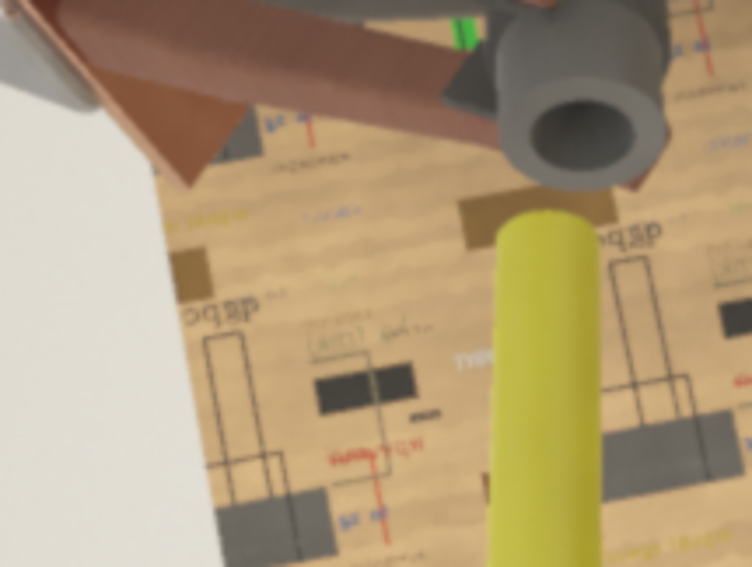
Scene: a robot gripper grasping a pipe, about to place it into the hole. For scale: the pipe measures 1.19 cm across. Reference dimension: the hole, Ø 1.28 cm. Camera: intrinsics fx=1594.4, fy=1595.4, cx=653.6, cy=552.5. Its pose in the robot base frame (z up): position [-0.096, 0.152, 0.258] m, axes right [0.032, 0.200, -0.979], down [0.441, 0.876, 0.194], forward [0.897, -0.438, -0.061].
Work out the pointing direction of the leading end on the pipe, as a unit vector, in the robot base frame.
[0.00, -0.98, -0.18]
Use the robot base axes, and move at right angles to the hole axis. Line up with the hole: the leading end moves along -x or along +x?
+x
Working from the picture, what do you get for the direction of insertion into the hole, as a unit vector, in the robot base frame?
[0.00, -0.99, -0.14]
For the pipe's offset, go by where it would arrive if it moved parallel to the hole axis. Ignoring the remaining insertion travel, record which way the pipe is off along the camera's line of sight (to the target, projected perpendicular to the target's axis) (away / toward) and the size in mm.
Toward, 2.3 mm
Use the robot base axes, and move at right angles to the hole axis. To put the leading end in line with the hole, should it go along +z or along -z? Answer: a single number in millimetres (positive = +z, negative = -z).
-4.3
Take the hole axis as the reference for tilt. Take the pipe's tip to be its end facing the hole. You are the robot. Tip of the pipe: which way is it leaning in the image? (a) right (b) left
a
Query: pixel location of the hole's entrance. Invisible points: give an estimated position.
(582, 136)
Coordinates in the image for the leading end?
(548, 243)
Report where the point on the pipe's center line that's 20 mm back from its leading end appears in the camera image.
(547, 393)
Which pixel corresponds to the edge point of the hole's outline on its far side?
(583, 171)
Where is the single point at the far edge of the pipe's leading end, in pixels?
(550, 274)
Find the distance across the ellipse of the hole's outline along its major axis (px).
106
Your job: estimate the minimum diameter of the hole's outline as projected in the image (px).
71
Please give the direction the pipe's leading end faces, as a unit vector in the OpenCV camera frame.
[-0.02, -0.90, 0.44]
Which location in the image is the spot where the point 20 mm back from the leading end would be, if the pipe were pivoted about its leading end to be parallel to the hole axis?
(553, 393)
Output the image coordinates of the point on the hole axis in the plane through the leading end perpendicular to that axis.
(588, 254)
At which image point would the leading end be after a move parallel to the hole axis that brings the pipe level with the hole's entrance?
(544, 125)
